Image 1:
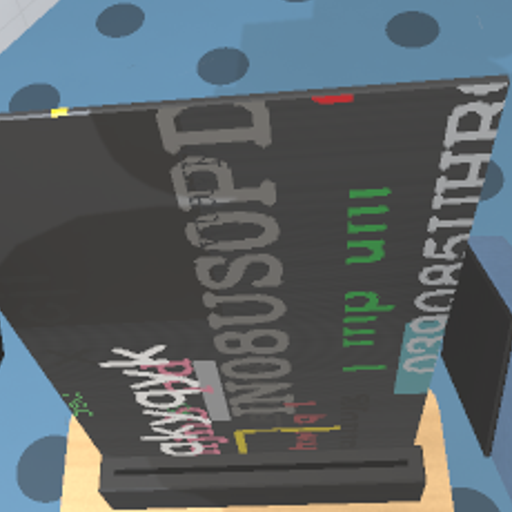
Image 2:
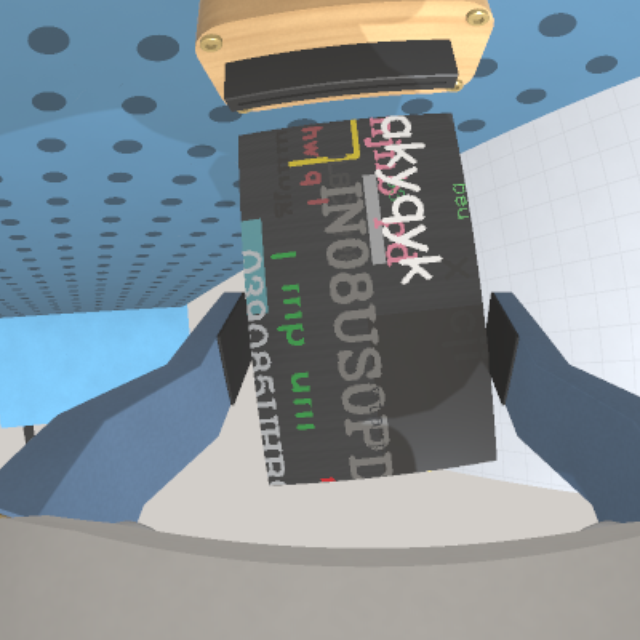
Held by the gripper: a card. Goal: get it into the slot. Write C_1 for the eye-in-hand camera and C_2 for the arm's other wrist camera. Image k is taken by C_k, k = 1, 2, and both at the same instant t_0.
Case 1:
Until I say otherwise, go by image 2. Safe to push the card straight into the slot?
Yes. It's lined up and straight, so slide it straight in.
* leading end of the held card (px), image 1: x=255, y=450
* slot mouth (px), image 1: x=258, y=467
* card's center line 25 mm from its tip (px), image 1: x=243, y=392
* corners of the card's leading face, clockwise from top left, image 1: x=111, y=453, x=404, y=442, x=405, y=448, x=111, y=457
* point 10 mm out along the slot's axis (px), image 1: x=254, y=449
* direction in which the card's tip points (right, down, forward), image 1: [0.11, 0.51, 0.85]
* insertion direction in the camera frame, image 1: [0.11, 0.51, 0.85]
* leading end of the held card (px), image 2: x=344, y=120
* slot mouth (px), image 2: x=341, y=89
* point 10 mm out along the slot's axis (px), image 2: x=345, y=122
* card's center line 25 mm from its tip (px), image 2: x=354, y=214
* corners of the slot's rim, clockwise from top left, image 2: x=241, y=102, x=442, y=81, x=441, y=84, x=242, y=105
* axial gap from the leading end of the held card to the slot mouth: 9.6 mm
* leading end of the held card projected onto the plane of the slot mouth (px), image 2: x=341, y=89
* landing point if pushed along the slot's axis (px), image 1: x=259, y=468
